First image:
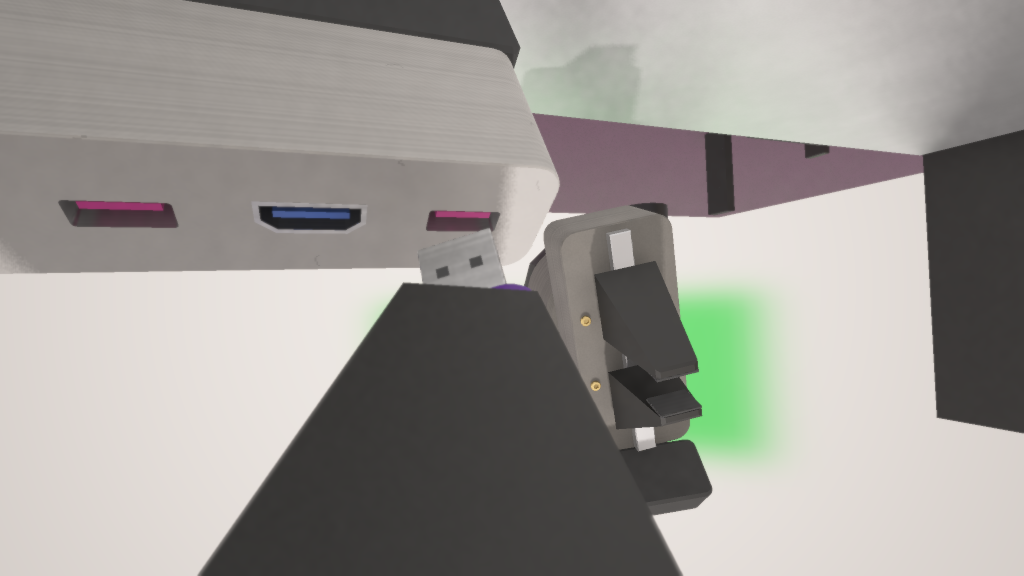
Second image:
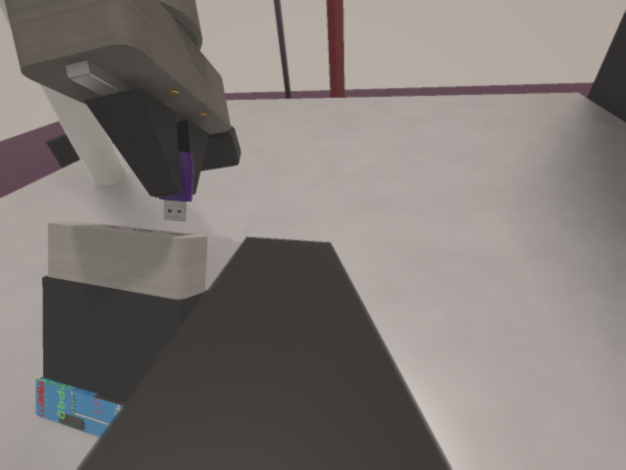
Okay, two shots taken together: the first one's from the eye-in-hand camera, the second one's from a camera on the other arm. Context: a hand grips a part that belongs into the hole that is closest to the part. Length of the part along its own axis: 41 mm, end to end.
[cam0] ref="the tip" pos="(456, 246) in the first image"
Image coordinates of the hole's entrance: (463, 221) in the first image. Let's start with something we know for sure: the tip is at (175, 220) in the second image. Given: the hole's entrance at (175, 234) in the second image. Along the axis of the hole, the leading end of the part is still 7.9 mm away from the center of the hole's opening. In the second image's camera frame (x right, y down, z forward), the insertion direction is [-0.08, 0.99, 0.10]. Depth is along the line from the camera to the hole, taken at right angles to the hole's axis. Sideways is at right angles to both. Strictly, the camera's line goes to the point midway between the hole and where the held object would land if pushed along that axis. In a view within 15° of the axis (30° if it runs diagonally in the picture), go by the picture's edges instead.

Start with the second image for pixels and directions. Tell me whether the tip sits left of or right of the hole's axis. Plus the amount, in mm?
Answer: left, 0.8 mm

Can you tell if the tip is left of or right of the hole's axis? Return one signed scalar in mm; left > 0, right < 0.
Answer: +0.8

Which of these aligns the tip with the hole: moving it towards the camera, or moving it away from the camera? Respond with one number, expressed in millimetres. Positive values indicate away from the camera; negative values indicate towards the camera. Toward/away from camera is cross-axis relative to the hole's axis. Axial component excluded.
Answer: -4.0

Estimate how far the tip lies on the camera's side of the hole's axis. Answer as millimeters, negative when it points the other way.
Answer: -4.0

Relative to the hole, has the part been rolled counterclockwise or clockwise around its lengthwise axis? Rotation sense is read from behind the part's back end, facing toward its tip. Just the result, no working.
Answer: counterclockwise

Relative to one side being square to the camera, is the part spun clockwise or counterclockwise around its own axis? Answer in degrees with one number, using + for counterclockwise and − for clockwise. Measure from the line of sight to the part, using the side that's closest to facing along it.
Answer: -12

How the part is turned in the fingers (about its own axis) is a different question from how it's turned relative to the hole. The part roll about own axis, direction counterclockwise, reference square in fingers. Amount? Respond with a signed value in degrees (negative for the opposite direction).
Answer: +17
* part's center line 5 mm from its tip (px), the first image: (462, 271)
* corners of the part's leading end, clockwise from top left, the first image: (416, 249), (489, 226), (495, 243), (425, 265)
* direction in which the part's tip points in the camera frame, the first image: [-0.23, -0.81, 0.53]
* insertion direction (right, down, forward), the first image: [-0.23, -0.81, 0.53]
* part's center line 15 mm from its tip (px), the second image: (175, 195)
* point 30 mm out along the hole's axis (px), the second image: (177, 183)
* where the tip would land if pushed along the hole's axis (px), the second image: (174, 233)
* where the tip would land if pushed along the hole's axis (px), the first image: (448, 210)

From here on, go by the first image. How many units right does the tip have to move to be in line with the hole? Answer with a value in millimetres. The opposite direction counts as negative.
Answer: +2.0

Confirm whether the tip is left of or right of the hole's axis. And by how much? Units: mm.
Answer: left, 2.0 mm
